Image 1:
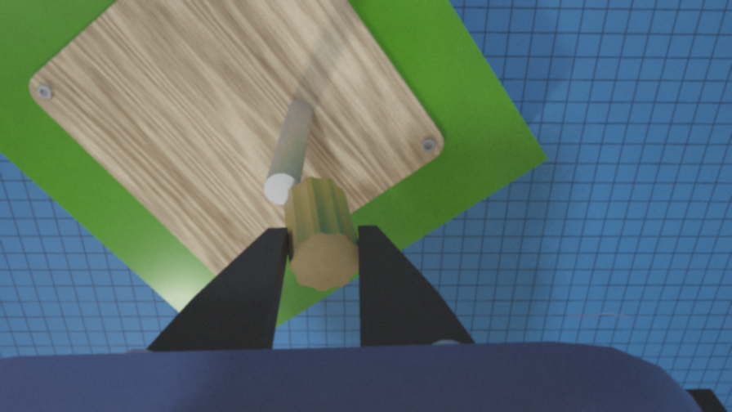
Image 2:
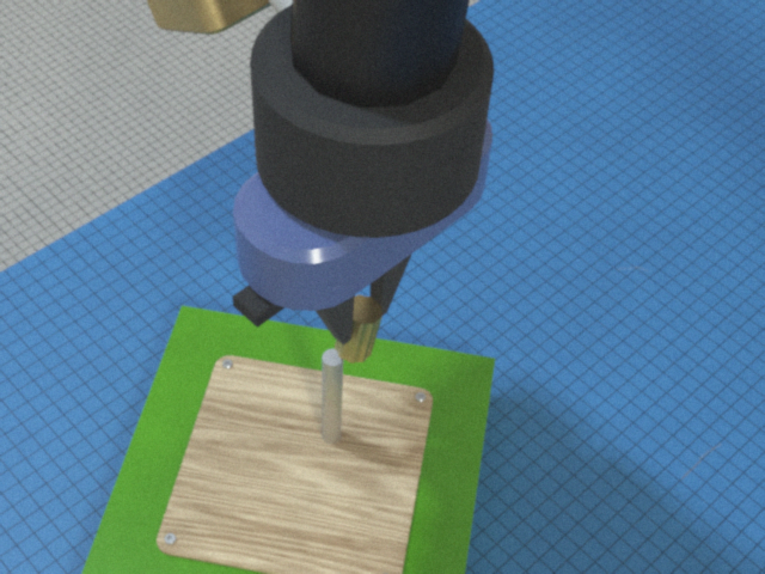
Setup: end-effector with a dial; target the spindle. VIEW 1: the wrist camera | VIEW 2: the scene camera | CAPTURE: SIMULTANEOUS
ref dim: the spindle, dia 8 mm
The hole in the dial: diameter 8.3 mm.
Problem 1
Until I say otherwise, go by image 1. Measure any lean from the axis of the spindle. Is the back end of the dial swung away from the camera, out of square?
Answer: Yes

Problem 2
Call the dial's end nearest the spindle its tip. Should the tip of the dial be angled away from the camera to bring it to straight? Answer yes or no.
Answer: yes

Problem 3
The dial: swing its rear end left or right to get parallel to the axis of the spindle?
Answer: left

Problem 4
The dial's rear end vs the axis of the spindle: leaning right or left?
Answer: right

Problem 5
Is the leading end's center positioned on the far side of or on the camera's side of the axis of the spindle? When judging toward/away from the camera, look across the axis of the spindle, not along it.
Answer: far side

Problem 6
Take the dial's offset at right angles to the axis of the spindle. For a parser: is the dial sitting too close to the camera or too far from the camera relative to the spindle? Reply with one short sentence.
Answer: It is too far from the camera.
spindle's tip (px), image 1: (281, 189)
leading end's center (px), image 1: (315, 202)
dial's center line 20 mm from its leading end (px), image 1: (324, 253)
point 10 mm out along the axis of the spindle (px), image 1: (276, 209)
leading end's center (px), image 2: (353, 349)
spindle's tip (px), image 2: (332, 357)
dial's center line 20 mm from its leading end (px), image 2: (362, 314)
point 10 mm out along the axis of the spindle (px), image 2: (333, 341)
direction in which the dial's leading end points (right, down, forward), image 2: [-0.19, 0.67, 0.72]
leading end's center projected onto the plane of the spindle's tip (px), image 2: (353, 350)
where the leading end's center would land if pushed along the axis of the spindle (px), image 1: (315, 200)

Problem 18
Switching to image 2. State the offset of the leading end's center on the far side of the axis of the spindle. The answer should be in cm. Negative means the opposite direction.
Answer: 0.32

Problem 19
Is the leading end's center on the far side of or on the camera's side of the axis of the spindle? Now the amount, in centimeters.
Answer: far side, 0.32 cm
